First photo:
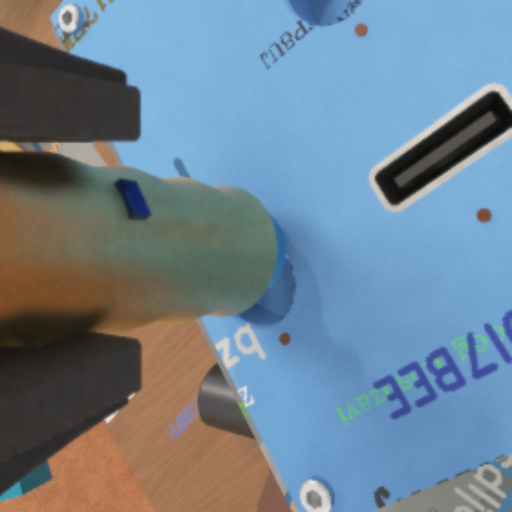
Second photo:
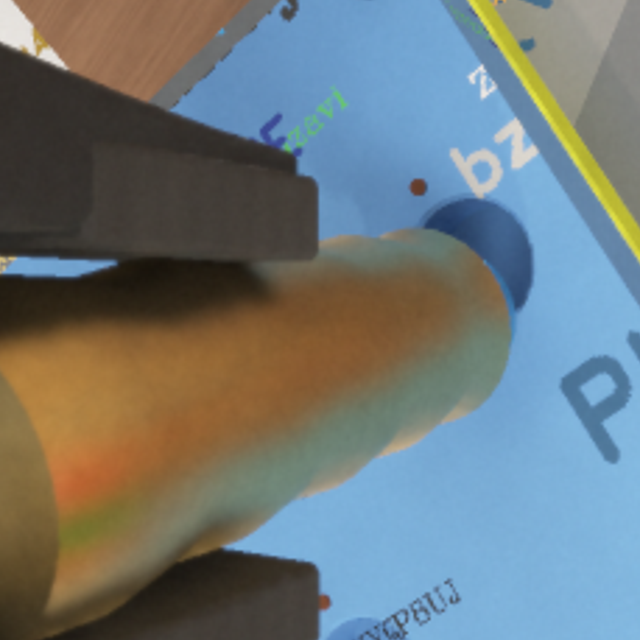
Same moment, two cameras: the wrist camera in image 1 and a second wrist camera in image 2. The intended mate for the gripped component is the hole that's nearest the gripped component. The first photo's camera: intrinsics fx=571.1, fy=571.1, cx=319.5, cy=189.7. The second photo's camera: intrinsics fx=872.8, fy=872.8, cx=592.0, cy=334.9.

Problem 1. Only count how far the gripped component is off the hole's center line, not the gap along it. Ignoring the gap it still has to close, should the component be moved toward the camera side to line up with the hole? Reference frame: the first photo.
No

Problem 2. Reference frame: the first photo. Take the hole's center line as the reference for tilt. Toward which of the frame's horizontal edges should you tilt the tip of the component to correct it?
Toward the top edge

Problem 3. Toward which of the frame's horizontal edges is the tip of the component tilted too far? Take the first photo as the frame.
Toward the bottom edge

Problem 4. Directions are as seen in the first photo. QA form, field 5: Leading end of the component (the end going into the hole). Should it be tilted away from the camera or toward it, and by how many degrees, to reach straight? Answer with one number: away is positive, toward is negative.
-2.8°

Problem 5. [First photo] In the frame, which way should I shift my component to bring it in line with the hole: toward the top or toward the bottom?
bottom

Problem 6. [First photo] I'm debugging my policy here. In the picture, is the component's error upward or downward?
Upward

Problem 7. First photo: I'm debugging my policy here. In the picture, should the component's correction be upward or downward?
Downward
